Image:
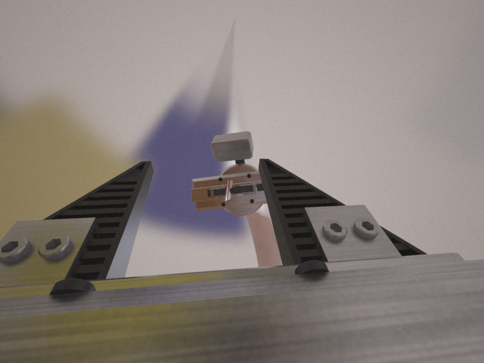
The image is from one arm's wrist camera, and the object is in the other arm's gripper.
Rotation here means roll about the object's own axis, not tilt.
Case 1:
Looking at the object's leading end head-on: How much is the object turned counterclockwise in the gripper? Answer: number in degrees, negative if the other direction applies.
-14
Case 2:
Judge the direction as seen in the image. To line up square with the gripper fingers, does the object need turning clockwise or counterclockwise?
counterclockwise
